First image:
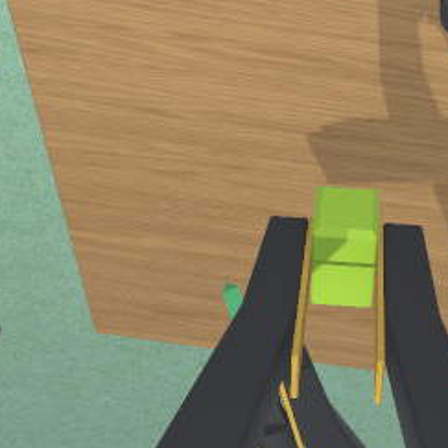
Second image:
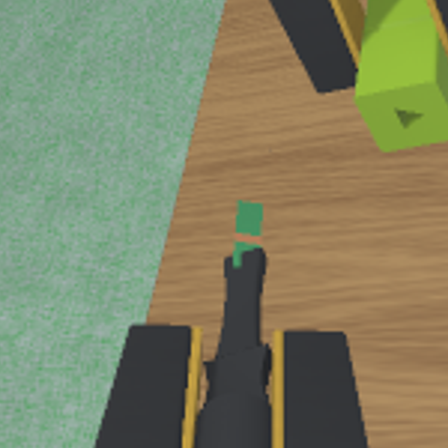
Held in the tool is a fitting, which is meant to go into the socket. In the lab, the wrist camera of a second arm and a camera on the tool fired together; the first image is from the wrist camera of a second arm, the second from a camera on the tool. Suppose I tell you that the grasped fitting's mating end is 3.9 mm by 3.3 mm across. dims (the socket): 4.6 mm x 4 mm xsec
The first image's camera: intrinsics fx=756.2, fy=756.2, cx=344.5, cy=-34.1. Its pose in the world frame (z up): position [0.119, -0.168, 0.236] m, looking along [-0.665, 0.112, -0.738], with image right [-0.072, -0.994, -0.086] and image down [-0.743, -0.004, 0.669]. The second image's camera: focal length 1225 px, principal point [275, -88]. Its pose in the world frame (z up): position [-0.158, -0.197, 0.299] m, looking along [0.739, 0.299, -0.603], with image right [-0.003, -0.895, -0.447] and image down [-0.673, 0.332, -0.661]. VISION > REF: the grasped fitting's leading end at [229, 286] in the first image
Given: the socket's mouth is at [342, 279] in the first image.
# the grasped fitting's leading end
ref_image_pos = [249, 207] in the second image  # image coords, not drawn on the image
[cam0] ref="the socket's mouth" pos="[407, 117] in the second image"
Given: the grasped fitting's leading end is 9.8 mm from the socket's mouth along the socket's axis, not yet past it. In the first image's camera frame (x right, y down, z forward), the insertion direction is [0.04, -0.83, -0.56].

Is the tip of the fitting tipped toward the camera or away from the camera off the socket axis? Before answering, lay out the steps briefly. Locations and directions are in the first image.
Tip at [229, 286]
50 mm back along its center line: [276, 438]
If it were straight, that would be at [238, 398]
The difference has a component of 47.9 px toward the camera
At about 4.04 px/mm, that's 47.9 / 4.04 = 11.9 mm
Its back end leans asin(11.9 / 50) = 14° that way, so its tip points away from the camera
Final answer: away
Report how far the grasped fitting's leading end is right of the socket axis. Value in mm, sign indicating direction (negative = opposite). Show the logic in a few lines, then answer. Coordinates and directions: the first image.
Tip at [229, 286], socket at [342, 279]
Gap along the axis ≈ 9.8 mm
Pushed straight in, it lands at [227, 260]
Its miss has a component of 115.4 px left
Scale that way ≈ 4.54 px/mm
Offset = 115.4 / 4.54 = 25.4 mm
Final answer: -25.4
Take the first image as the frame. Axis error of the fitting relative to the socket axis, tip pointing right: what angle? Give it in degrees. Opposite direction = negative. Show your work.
Tip at [229, 286]
50 mm back along its center line: [276, 438]
If it were straight, that would be at [238, 398]
The difference has a component of 38.7 px right
At about 3.87 px/mm, that's 38.7 / 3.87 = 10.0 mm
Its back end leans asin(10.0 / 50) = 12° that way, so its tip points left
Final answer: -12
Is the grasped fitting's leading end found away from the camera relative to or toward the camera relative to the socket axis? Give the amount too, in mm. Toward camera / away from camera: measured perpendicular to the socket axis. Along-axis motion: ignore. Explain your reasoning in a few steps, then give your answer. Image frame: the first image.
The first image: tip at [229, 286], socket at [342, 279]
The second image: tip at [249, 207], socket at [407, 117]
Let g be the gap along the axis, d the offset away from the first image's camera, and s the offset to the right in the first image
s ≈ -25.4 mm
In the first image it looks 3.2 mm out along the axis: 0.56 g - 0.82 d - 0.11 s = 3.2
In the second image it looks 16.0 mm out along the axis: 0.72 g + 0.66 d - 0.19 s = 16.0
Solving: g = 9.8 mm, d = 6.2 mm
Final answer: away, 6.2 mm
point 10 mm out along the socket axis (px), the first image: [341, 305]
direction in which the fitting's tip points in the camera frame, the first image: [-0.18, -0.92, -0.35]
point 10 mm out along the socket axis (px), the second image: [403, 168]
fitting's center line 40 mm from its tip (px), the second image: [236, 397]
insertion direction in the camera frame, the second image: [0.15, -0.60, 0.79]
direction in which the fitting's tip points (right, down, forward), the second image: [0.02, -0.35, 0.94]
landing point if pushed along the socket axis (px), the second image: [259, 159]
